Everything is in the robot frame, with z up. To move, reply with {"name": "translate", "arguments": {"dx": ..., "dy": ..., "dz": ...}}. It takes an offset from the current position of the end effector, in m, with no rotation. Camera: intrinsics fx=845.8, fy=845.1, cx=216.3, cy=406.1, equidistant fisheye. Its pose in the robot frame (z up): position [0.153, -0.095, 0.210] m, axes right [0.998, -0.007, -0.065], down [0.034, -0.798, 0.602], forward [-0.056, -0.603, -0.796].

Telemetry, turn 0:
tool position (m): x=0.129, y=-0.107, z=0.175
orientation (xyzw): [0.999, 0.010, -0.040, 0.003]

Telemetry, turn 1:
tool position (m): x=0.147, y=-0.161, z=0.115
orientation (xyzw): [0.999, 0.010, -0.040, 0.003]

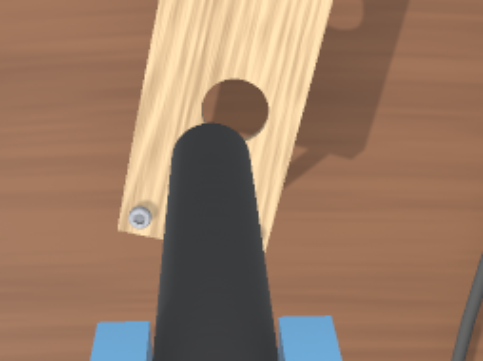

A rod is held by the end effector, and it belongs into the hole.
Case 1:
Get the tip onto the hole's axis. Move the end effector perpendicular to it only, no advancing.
{"name": "translate", "arguments": {"dx": 0.004, "dy": 0.000, "dz": 0.000}}

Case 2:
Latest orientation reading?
[0.999, 0.010, -0.040, 0.003]

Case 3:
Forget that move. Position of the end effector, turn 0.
x=0.129, y=-0.107, z=0.175
